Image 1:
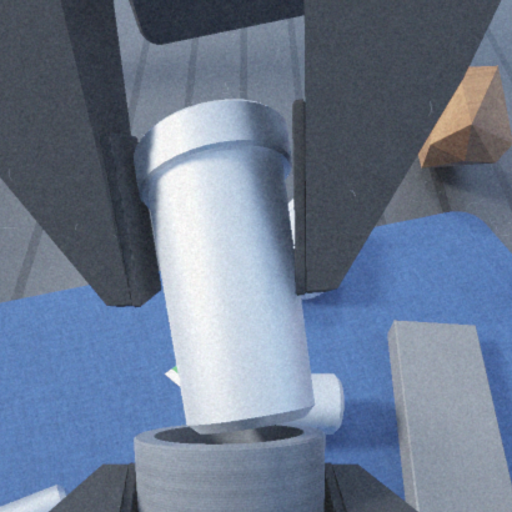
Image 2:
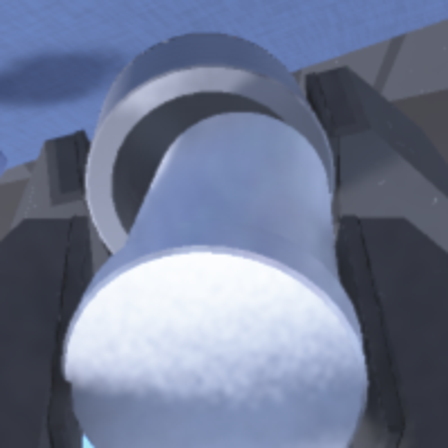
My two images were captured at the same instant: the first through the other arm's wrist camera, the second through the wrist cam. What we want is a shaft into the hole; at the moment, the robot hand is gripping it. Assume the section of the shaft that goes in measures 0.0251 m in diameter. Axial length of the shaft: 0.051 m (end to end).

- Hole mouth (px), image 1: (228,432)
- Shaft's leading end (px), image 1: (251,424)
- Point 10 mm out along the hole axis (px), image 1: (227,381)
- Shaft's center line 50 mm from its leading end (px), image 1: (210,154)
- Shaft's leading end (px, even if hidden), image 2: (241,190)
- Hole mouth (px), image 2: (209,187)
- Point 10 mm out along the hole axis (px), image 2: (213,214)
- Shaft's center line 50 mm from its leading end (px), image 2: (210,381)
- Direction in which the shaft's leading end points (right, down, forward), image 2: [0.15, -0.37, 0.92]
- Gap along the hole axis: 1.6 mm
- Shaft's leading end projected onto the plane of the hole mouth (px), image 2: (241,186)
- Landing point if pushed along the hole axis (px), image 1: (251,432)

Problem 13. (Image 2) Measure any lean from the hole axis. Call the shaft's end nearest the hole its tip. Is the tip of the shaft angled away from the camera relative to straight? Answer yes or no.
yes

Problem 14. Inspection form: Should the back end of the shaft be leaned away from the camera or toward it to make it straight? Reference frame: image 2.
The back end should be leaned 2° away from the camera.

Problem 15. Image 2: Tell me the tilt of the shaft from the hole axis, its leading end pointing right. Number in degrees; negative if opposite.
8

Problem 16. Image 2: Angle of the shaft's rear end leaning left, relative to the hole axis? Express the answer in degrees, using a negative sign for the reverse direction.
8

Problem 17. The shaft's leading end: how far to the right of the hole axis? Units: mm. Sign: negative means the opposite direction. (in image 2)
4.6
